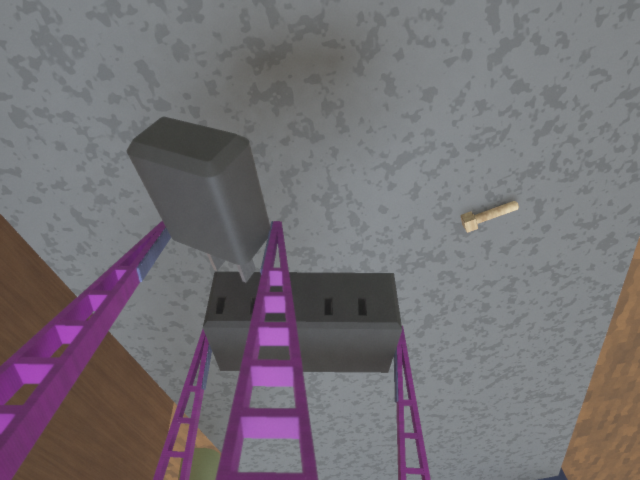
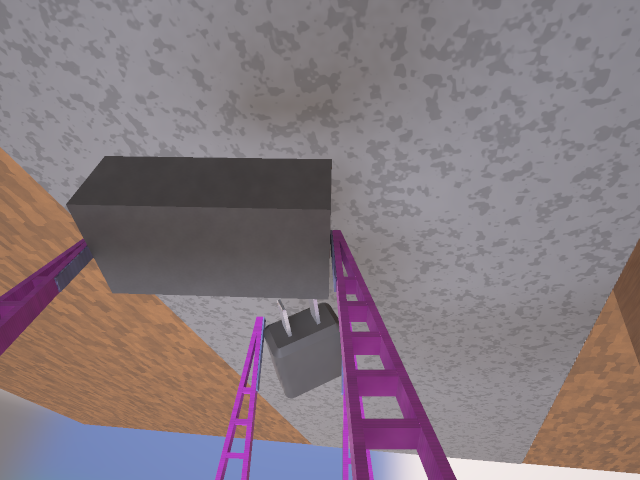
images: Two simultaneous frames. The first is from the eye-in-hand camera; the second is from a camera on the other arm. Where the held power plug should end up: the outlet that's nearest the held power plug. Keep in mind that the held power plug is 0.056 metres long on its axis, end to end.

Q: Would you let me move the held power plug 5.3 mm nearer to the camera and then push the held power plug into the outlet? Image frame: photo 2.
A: No. Tilt the held power plug's back end 5 deg to the left, pivoting on its tip. Turn it 27 deg anticlockwise, as seen from its back end. Then make that move, and slide it straight in.

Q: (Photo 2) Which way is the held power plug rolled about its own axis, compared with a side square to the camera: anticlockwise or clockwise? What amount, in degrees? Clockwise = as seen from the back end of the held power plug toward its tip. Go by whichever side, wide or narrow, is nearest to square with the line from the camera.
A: 14 deg clockwise

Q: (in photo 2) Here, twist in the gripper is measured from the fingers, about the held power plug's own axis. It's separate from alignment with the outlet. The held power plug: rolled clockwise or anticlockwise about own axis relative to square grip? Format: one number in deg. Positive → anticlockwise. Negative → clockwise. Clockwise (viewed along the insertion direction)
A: -27

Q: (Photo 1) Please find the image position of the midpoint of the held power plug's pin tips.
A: [235, 270]

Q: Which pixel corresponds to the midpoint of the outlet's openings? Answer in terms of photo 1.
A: [237, 305]

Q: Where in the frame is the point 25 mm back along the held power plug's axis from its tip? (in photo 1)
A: [216, 221]

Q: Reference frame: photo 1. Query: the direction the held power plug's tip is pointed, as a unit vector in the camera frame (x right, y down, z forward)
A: [0.09, 0.66, 0.75]

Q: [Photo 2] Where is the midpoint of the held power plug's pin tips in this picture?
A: [296, 298]

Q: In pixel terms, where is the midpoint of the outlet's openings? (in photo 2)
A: [295, 282]

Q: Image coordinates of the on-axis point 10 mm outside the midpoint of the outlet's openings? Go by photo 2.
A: [296, 301]

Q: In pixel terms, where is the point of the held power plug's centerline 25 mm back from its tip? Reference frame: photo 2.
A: [304, 336]

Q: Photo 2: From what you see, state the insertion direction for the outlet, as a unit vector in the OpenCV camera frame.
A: [-0.01, -0.73, -0.68]

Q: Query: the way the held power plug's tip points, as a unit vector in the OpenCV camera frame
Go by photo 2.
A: [-0.11, -0.73, -0.68]

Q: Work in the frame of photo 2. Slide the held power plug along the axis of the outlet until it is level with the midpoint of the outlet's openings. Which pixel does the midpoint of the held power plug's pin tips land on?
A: [294, 271]

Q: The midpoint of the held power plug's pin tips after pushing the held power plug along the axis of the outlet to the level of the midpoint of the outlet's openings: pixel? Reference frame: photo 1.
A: [240, 293]
